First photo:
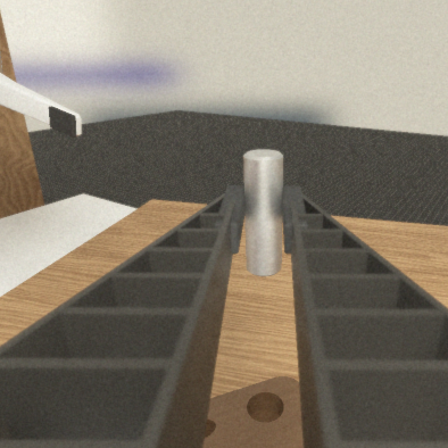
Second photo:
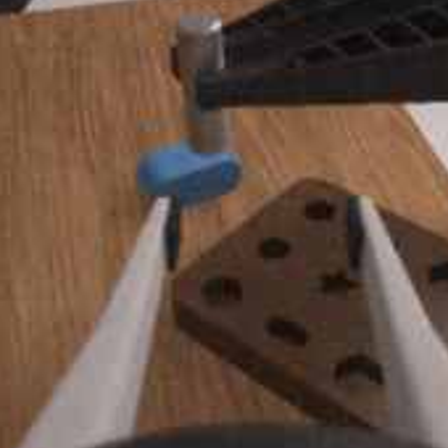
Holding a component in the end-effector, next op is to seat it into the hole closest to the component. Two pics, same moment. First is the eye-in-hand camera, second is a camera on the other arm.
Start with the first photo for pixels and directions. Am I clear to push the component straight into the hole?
Yes. It's lined up and straight, so push it straight in.
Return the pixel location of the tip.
[263, 268]
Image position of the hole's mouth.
[265, 406]
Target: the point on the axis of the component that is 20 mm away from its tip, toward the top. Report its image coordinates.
[263, 220]
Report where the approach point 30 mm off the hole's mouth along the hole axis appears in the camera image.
[265, 353]
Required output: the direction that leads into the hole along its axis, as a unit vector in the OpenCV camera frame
[-0.01, 0.92, 0.38]
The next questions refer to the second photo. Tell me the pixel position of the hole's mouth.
[222, 291]
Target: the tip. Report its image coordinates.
[208, 145]
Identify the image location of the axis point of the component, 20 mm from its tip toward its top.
[203, 93]
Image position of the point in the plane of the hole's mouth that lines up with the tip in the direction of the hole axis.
[220, 293]
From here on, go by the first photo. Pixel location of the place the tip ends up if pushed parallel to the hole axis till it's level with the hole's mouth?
[264, 404]
